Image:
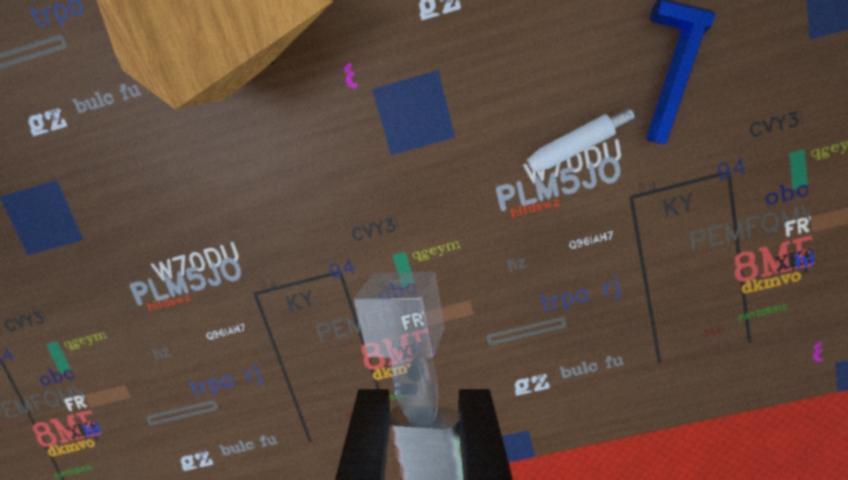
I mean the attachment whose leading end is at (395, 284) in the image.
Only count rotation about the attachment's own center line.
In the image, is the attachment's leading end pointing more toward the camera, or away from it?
toward
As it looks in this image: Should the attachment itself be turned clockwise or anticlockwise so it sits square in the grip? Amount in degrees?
anticlockwise, 15°
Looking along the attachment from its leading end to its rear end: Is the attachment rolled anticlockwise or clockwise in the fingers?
clockwise
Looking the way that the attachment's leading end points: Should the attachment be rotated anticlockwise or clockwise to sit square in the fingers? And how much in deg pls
clockwise, 15°
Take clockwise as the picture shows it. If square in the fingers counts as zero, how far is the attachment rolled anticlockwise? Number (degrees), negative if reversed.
-15
